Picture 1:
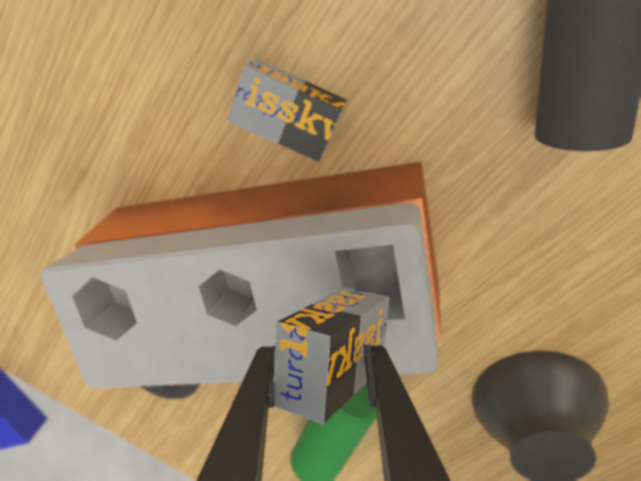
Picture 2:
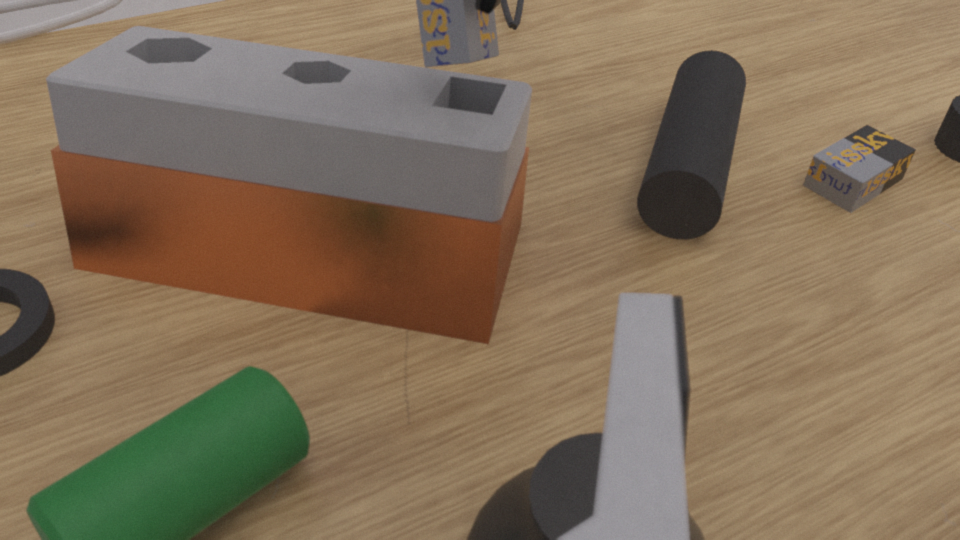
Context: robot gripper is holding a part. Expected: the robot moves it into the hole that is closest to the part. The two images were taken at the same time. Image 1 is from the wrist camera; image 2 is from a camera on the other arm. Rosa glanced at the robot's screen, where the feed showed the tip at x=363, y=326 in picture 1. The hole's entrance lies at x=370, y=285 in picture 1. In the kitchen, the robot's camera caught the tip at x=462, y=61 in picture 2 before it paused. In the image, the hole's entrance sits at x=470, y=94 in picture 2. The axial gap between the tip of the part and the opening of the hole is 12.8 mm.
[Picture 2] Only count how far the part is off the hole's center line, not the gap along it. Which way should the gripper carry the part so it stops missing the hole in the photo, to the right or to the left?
It should carry it to the right.

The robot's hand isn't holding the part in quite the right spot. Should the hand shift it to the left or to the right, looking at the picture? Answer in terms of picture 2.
It should shift it to the right.

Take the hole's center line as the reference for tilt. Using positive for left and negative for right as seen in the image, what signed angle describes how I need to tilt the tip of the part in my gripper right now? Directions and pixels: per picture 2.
11°

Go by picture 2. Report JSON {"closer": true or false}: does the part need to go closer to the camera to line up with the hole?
{"closer": false}

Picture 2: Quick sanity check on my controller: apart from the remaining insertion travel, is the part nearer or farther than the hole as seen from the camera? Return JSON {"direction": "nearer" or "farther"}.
{"direction": "nearer"}

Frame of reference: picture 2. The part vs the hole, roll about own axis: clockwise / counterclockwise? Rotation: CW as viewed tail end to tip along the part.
clockwise

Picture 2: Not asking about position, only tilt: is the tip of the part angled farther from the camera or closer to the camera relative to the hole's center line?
closer

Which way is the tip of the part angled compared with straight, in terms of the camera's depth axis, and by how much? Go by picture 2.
Toward the camera, 17°
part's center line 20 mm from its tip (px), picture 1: x=333, y=348
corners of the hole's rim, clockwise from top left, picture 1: x=334, y=250, x=393, y=244, x=405, y=318, x=349, y=323
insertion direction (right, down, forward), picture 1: [0.20, -0.36, 0.91]
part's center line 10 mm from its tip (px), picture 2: x=458, y=26
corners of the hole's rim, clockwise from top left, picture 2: x=450, y=76, x=506, y=84, x=492, y=115, x=431, y=105
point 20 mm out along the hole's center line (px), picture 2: x=475, y=30
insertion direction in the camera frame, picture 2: [-0.08, 0.84, 0.54]
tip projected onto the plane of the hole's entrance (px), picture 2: x=460, y=102
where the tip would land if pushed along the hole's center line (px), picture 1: x=368, y=306
